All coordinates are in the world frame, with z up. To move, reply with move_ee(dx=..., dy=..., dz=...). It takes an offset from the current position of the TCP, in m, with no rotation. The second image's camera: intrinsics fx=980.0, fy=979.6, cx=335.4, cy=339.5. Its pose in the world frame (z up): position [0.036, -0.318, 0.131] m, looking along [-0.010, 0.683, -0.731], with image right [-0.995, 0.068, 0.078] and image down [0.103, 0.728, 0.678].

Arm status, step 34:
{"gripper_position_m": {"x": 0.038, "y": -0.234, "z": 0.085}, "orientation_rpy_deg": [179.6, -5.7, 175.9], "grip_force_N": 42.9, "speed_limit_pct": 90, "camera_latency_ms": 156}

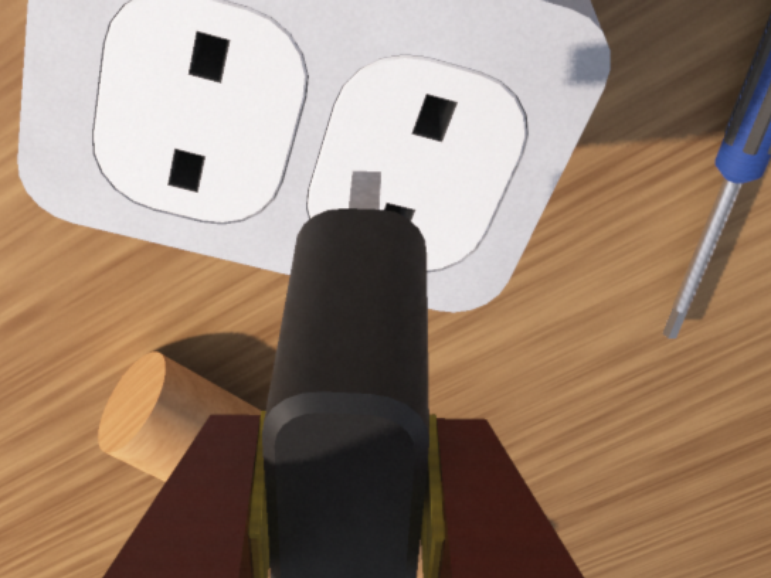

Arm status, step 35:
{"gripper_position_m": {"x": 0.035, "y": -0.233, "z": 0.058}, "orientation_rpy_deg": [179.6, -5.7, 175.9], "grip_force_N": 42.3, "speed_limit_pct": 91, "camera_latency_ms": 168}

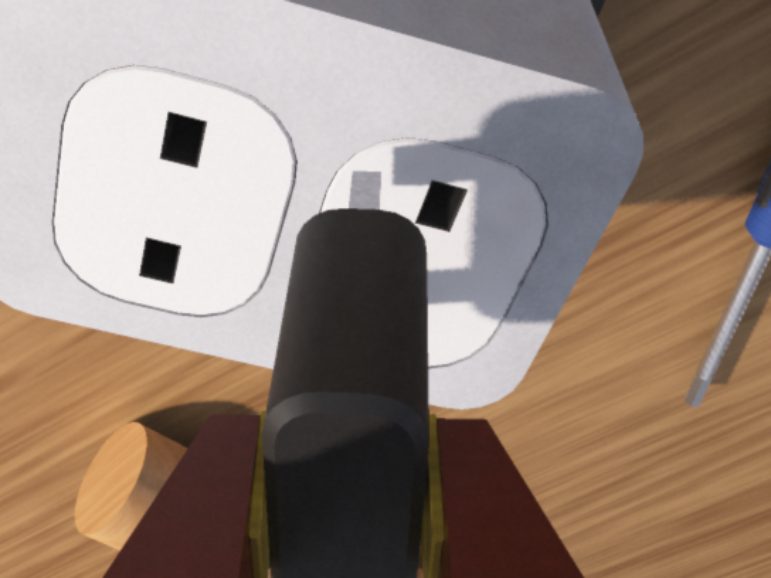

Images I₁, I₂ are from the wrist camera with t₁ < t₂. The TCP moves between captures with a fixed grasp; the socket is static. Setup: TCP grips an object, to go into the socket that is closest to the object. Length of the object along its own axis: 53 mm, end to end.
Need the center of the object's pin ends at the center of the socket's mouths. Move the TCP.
move_ee(dx=-0.008, dy=0.006, dz=-0.004)
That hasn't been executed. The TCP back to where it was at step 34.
move_ee(dx=0.003, dy=-0.001, dz=0.027)
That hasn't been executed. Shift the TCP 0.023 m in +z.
move_ee(dx=0.000, dy=0.000, dz=0.023)
